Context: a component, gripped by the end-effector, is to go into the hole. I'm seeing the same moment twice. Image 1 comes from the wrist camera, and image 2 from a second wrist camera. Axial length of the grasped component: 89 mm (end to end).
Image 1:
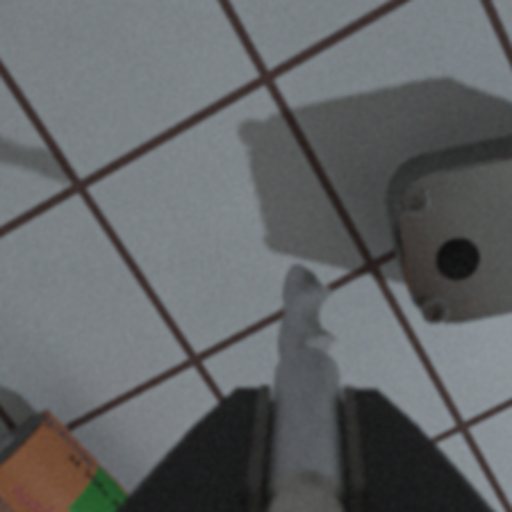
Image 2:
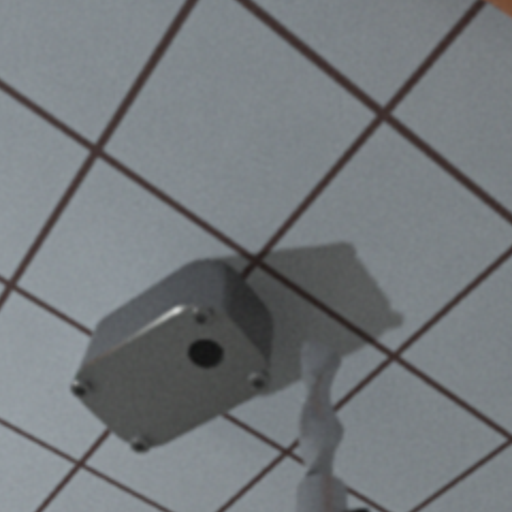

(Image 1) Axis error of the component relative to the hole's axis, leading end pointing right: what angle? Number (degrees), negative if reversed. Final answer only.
0
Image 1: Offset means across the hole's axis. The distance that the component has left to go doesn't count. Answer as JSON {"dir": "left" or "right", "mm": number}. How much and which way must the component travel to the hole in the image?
{"dir": "right", "mm": 34}
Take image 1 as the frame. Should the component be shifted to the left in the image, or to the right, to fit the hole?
It should be shifted to the right.
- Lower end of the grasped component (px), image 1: [307, 282]
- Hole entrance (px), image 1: [457, 259]
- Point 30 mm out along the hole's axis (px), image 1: [482, 299]
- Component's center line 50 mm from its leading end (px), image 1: [306, 377]
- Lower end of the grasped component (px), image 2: [320, 351]
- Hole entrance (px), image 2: [206, 353]
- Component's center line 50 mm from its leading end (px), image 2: [321, 491]
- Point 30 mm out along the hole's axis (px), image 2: [192, 421]
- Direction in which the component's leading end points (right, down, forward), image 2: [0.08, -0.62, 0.78]
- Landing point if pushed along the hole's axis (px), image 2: [320, 315]
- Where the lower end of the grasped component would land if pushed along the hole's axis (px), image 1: [307, 260]
